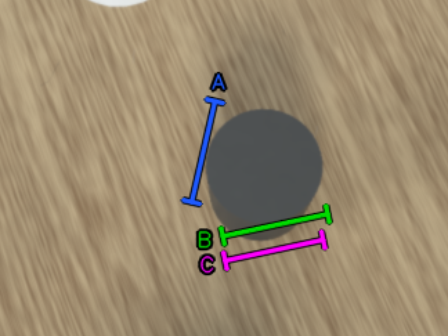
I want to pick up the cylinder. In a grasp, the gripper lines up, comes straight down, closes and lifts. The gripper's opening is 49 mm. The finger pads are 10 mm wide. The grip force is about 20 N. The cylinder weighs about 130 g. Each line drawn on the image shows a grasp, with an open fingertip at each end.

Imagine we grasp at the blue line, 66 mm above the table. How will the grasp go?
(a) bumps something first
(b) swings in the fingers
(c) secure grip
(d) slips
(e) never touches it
e
